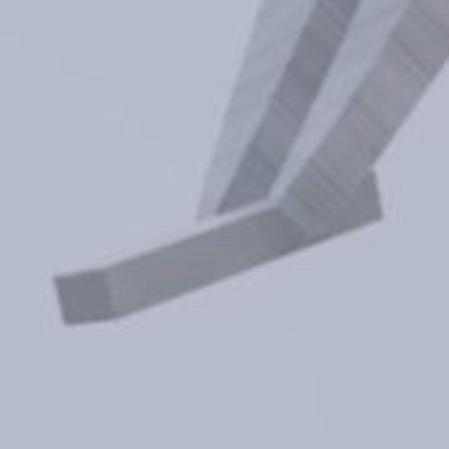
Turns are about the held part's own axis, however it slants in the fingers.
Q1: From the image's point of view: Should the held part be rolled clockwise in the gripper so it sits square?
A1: No
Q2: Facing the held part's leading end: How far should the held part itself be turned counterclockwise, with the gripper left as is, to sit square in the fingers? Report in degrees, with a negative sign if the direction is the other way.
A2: 10
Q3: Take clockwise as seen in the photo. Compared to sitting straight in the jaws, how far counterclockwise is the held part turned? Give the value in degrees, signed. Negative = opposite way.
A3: -10
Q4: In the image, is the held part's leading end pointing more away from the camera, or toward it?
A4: Toward
